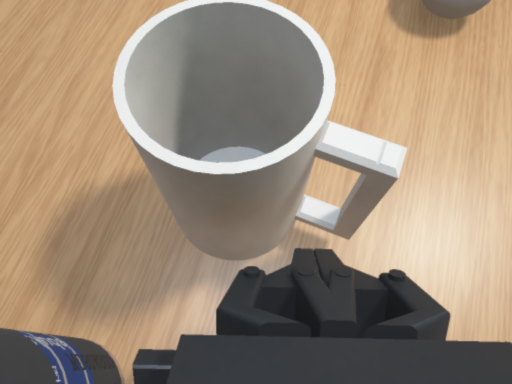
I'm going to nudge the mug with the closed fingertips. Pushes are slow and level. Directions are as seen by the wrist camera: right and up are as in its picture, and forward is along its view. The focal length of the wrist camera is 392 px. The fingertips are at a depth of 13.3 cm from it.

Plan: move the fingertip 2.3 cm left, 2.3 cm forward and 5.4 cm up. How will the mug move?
It slides along with almost no turn.

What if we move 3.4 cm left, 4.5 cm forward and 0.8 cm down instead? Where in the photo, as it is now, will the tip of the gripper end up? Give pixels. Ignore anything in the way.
[223, 276]

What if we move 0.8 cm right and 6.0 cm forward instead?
[310, 252]
